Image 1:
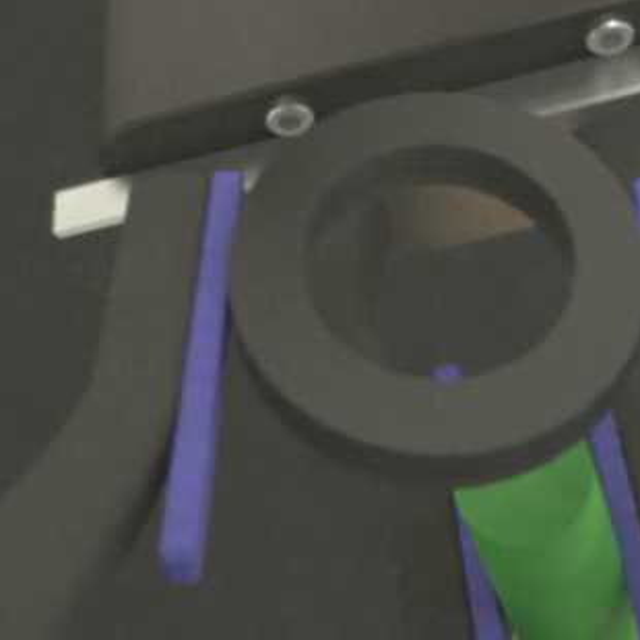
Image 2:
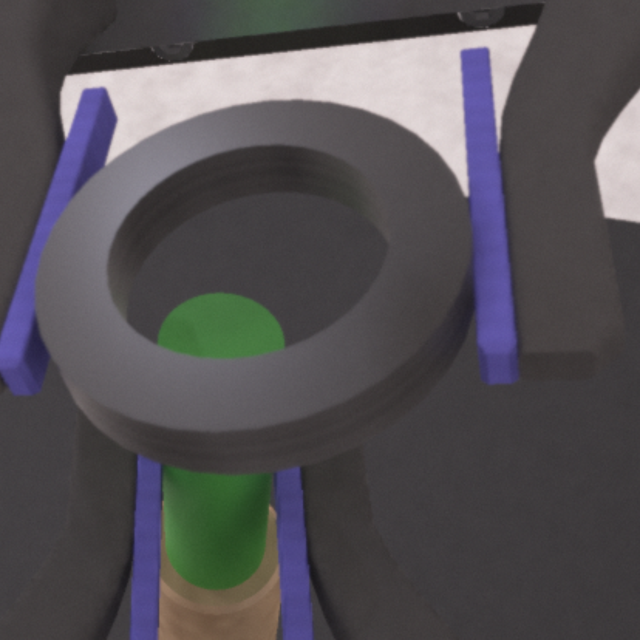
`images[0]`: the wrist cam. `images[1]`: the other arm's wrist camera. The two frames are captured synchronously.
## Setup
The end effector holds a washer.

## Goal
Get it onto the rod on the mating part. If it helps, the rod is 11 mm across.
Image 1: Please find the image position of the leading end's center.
(437, 293)

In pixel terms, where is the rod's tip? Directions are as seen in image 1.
(522, 475)

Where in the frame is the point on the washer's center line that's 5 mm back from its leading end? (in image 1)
(438, 254)

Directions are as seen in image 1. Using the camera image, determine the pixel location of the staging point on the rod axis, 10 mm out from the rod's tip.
(498, 410)

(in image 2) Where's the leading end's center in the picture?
(259, 289)

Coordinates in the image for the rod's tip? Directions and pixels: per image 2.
(221, 342)

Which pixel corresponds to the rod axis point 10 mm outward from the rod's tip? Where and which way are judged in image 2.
(223, 266)

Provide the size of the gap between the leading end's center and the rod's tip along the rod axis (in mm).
16

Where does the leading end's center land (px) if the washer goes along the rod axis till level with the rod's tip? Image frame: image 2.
(251, 412)

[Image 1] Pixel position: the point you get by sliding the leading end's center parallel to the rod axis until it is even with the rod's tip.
(478, 400)

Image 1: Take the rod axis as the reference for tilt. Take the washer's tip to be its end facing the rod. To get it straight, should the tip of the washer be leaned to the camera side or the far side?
Lean it 4° to the camera side.

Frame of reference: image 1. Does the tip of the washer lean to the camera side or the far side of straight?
It leans to the far side, by 4°.

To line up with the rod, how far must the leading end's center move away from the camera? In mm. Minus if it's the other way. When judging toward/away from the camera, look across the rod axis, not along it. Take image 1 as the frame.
-7

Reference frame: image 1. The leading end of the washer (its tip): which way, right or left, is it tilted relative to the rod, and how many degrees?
Left, 13°

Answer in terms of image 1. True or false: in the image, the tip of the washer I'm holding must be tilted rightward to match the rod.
True

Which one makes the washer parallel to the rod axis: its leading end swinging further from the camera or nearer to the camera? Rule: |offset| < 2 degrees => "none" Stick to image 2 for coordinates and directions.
none

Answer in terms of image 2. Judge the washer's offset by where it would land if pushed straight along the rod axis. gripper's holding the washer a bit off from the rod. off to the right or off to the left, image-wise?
to the right

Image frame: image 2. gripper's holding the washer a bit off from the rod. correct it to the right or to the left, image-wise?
to the left
